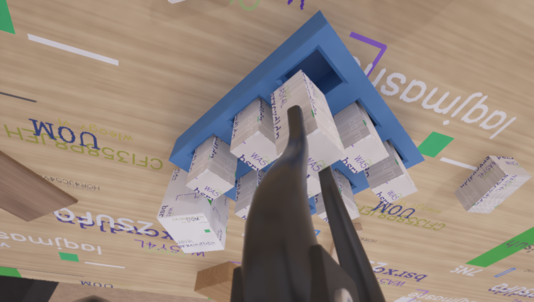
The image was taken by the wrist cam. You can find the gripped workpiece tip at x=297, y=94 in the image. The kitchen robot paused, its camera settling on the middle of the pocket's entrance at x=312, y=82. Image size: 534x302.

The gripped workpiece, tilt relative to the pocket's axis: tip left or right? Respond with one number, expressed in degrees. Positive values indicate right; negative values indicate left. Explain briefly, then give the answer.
Tip at x=297, y=94
30 mm back along its center line: x=305, y=129
If it were straight, that would be at x=303, y=127
The difference has a component of 1.8 px right
At about 2.2 px/mm, that's 1.8 / 2.2 = 0.8 mm
Its tail end leans asin(0.8 / 30) = 2° that way, so its tip points left
Answer: -2

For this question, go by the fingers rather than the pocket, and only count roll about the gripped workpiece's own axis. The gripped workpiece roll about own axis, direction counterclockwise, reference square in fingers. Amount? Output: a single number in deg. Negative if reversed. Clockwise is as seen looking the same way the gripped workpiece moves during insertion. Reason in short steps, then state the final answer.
Across its tip, its midline runs from x=283, y=105 to x=312, y=82
Square in the fingers, that would run from x=280, y=103 to x=314, y=85
So it's rolled about 12° counterclockwise
Answer: +12

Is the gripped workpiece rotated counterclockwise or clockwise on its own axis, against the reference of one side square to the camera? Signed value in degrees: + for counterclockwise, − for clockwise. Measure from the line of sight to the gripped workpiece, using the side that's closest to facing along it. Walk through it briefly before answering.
Across its tip, its midline runs from x=283, y=105 to x=312, y=82
Square to the camera, that would run from x=279, y=99 to x=316, y=89
So it's rolled about 27° counterclockwise
Answer: +27

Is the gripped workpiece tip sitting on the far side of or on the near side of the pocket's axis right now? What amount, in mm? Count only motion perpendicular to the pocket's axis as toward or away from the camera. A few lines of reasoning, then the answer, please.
Tip at x=297, y=94, pocket at x=312, y=82
Gap along the axis ≈ 1.7 mm
Pushed straight in, it lands at x=297, y=92
Its miss has a component of 6.4 px to the far side
Scale that way ≈ 1.64 px/mm
Offset = 6.4 / 1.64 = 3.9 mm
Answer: 3.9 mm to the far side

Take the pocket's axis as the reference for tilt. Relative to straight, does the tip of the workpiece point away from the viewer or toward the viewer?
toward

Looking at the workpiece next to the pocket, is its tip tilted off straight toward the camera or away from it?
Its tip is tilted off toward the camera.

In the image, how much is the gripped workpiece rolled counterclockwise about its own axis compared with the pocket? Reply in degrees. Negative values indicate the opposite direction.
+1

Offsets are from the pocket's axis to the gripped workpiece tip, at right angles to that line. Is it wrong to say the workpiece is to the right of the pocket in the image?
Yes

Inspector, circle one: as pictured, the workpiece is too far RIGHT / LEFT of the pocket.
Left

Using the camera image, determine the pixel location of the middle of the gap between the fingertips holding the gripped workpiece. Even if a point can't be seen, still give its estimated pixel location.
x=308, y=131

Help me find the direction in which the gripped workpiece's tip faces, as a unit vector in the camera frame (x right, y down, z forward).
[-0.04, -0.69, 0.72]

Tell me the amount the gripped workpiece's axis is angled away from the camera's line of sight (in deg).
33

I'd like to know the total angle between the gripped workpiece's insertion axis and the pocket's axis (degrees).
3
